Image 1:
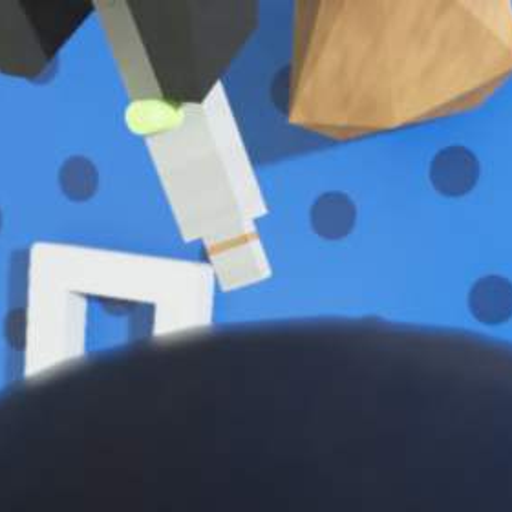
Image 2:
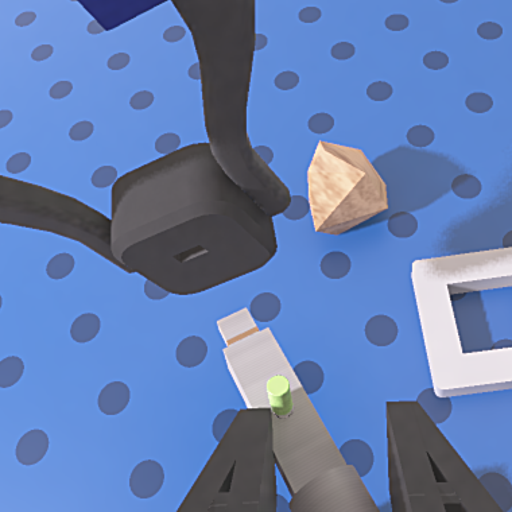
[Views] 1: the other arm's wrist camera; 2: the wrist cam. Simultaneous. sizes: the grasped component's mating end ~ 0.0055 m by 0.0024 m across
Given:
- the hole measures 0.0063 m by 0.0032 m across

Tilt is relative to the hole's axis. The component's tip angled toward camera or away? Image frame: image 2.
away

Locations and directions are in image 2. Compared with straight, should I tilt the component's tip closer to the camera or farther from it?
Closer to the camera.

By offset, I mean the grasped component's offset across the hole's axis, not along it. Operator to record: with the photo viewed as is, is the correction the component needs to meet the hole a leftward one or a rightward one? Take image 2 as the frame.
Leftward

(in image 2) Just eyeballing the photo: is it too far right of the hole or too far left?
It's too far right.

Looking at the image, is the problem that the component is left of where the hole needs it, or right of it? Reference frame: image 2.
It's right of it.

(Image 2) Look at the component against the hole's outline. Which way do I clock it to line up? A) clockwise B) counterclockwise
B

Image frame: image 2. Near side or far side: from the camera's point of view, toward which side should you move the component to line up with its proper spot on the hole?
Far side

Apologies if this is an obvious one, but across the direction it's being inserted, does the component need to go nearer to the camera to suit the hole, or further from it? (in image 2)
further

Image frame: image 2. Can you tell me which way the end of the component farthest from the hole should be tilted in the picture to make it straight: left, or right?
Left

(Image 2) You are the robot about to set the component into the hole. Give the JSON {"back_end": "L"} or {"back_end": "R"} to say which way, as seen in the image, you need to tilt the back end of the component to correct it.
{"back_end": "L"}
